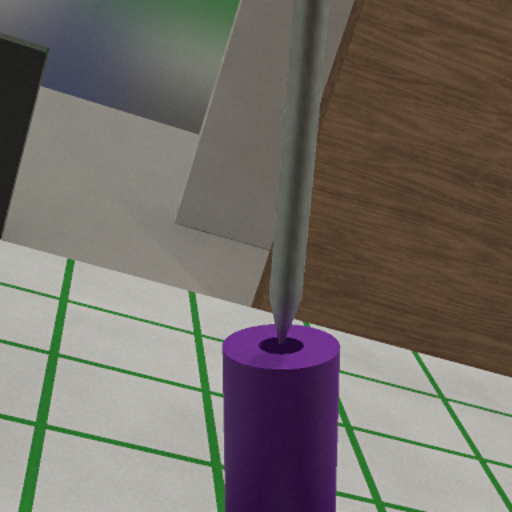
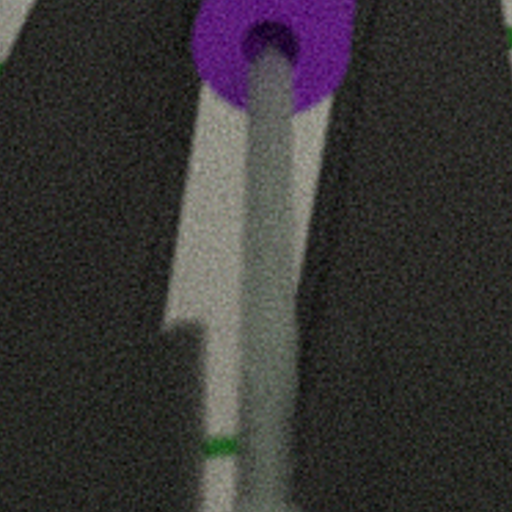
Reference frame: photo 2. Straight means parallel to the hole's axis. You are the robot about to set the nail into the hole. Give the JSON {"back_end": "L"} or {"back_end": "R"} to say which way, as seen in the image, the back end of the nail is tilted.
{"back_end": "R"}

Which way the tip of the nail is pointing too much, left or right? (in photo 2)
It points too much to the left.

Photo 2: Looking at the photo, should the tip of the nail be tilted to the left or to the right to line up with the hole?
To the right.
